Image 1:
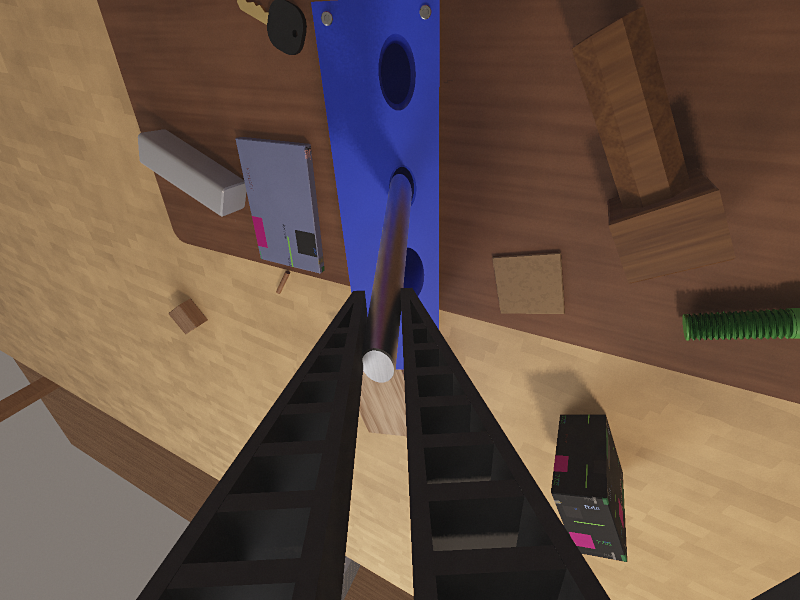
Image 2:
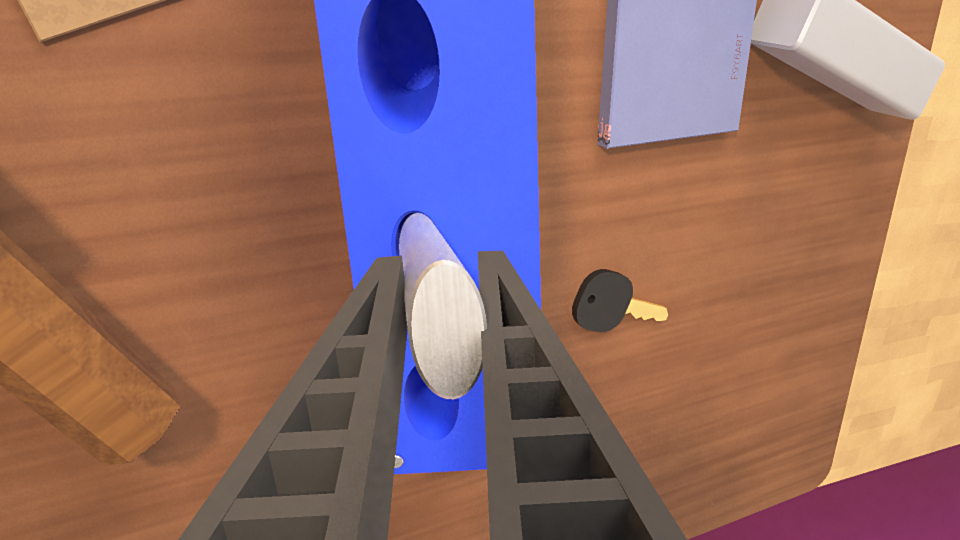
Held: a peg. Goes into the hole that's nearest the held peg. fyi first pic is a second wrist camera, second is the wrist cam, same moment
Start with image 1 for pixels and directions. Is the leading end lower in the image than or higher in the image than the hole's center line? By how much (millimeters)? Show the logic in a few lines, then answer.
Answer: Leading end at (400, 191), hole at (402, 188)
Gap along the axis ≈ 2.9 mm
Pushed straight in, it lands at (400, 190)
Its miss has a component of 1.9 px down in the image
Scale that way ≈ 2.08 px/mm
Offset = 1.9 / 2.08 = 0.9 mm
Answer: lower, 0.9 mm
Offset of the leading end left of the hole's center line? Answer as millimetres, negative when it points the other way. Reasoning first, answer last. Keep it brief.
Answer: Leading end at (400, 191), hole at (402, 188)
Gap along the axis ≈ 2.9 mm
Pushed straight in, it lands at (400, 190)
Its miss has a component of 2.2 px left
Scale that way ≈ 2.06 px/mm
Offset = 2.2 / 2.06 = 1.1 mm
Answer: 1.1
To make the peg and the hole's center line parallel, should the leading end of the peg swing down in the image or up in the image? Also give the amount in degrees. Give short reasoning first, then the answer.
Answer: Leading end at (400, 191)
50 mm back along its center line: (391, 262)
If it were straight, that would be at (403, 227)
The difference has a component of 37.0 px down in the image
At about 2.47 px/mm, that's 37.0 / 2.47 = 15.0 mm
Its back end leans asin(15.0 / 50) = 17° that way, so its leading end points up in the image
Answer: down, 17 degrees
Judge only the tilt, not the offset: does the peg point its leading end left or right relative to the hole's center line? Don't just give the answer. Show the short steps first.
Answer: Leading end at (400, 191)
50 mm back along its center line: (391, 262)
If it were straight, that would be at (403, 227)
The difference has a component of 12.3 px left
At about 2.65 px/mm, that's 12.3 / 2.65 = 4.6 mm
Its back end leans asin(4.6 / 50) = 5° that way, so its leading end points right
Answer: right
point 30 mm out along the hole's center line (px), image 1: (404, 206)
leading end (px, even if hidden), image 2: (420, 250)
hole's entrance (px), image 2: (416, 249)
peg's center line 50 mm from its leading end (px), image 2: (430, 279)
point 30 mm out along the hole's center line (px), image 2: (409, 303)
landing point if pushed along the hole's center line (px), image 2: (420, 246)
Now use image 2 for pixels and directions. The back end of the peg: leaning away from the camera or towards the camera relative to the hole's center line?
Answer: towards
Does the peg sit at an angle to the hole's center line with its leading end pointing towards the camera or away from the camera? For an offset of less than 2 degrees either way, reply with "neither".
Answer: away
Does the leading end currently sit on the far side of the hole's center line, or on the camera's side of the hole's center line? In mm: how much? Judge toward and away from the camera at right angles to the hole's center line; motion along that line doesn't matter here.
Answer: camera's side, 1.1 mm
